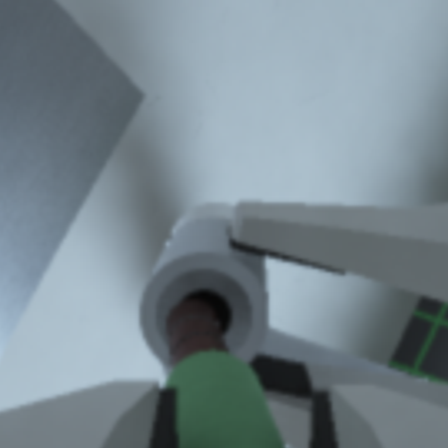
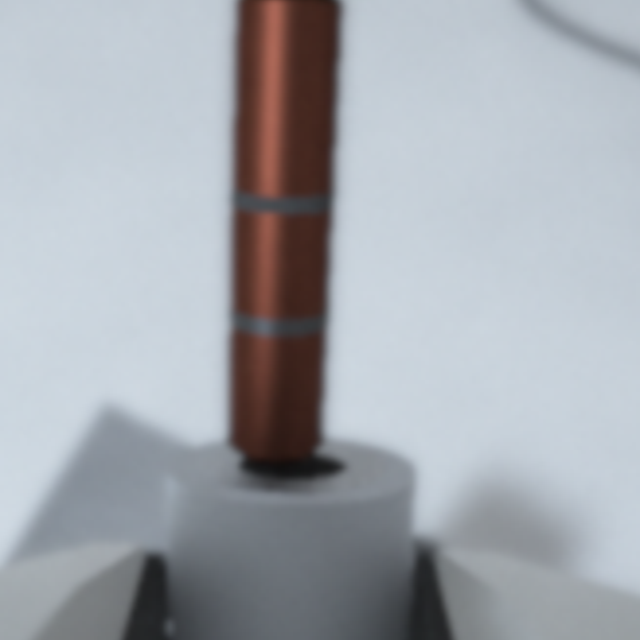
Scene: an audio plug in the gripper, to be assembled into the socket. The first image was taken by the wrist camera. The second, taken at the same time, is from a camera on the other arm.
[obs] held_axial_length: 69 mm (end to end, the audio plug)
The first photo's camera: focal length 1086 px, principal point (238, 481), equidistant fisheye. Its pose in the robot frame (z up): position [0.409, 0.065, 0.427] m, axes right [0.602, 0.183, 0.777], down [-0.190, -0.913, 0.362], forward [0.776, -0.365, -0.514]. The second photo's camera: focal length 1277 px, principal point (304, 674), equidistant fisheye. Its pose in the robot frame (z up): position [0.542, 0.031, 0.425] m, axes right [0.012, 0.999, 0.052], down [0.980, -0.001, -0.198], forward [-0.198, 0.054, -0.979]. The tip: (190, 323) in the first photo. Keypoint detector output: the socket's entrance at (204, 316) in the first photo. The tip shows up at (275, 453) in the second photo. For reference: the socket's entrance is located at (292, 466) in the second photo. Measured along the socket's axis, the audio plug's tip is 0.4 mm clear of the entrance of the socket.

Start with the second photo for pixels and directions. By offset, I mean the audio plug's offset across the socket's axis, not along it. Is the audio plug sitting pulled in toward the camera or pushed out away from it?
Pushed out away from the camera, 1 mm.

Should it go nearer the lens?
Yes
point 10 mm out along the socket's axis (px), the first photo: (200, 336)

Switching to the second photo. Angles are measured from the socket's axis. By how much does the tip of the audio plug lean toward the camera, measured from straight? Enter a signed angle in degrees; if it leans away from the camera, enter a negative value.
-6.9°

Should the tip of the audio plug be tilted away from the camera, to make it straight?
No
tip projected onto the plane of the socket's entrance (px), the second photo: (274, 459)
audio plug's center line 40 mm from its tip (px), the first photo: (221, 433)
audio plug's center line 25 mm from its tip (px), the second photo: (287, 65)
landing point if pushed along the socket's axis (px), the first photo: (190, 322)
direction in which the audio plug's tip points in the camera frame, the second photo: [-0.04, 0.84, 0.54]
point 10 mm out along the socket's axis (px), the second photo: (295, 311)

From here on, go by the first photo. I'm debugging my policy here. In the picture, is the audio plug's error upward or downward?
Downward
